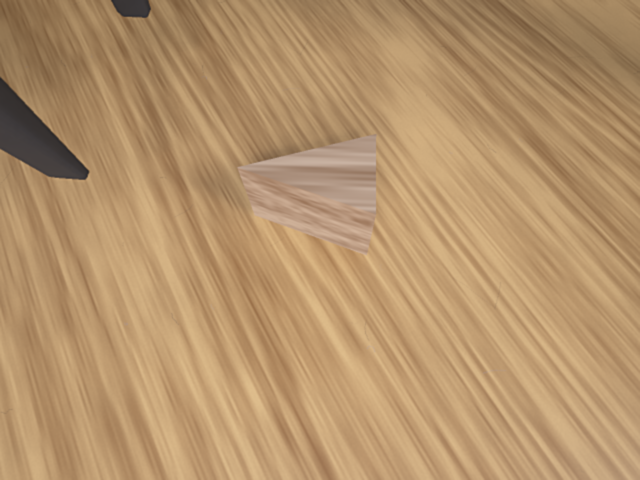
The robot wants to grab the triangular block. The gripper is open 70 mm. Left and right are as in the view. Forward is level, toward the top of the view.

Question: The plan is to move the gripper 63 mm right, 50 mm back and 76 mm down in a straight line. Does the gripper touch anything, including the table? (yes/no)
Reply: yes
